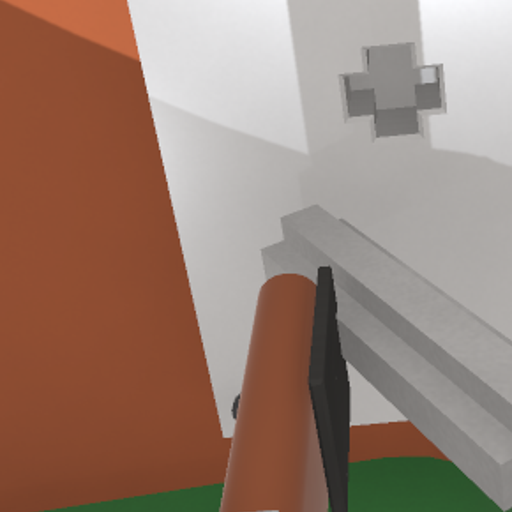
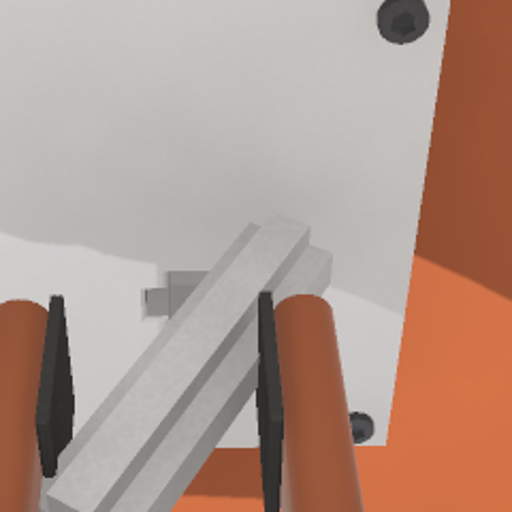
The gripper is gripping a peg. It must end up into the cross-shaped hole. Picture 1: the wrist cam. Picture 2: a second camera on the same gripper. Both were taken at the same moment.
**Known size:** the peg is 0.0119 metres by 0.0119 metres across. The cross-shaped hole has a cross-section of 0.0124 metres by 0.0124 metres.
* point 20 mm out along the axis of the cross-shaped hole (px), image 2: (189, 413)
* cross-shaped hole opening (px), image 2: (188, 305)
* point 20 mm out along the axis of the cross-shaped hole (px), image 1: (395, 158)
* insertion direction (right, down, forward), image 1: [-0.03, -0.40, 0.91]
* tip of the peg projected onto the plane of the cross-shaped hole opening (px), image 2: (285, 212)
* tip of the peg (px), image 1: (305, 251)
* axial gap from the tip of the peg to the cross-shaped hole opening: 8.0 mm

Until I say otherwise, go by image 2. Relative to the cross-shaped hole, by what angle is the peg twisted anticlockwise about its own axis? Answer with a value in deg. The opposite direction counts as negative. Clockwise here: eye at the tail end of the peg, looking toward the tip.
0.0

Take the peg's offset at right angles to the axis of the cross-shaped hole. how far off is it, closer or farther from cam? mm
closer, 16.8 mm
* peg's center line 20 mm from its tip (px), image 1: (384, 317)
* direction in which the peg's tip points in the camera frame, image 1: [-0.54, -0.29, 0.79]
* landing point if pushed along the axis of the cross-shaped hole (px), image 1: (309, 221)
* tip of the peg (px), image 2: (290, 252)
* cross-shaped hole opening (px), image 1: (393, 94)
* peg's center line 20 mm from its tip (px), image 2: (213, 352)

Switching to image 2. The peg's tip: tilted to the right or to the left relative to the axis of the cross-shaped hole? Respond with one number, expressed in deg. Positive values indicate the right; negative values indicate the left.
31.2

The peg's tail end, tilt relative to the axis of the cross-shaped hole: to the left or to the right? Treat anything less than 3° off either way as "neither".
left

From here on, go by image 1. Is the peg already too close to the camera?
No

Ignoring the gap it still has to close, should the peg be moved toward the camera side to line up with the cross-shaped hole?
Yes
